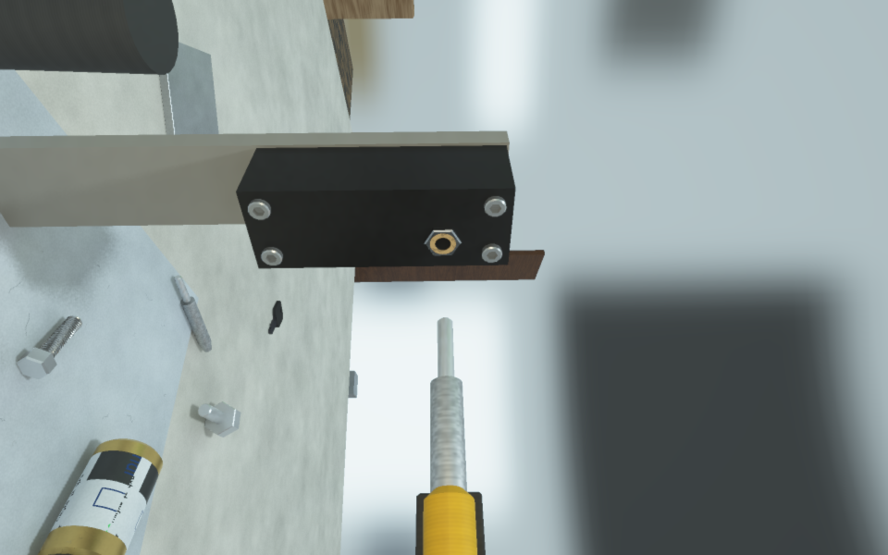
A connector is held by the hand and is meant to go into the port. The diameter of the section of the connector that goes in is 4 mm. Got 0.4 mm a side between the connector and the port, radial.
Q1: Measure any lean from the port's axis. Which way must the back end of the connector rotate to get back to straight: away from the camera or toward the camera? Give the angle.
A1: Toward the camera, 8.9°

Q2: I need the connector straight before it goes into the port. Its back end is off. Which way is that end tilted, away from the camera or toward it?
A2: Away from the camera.
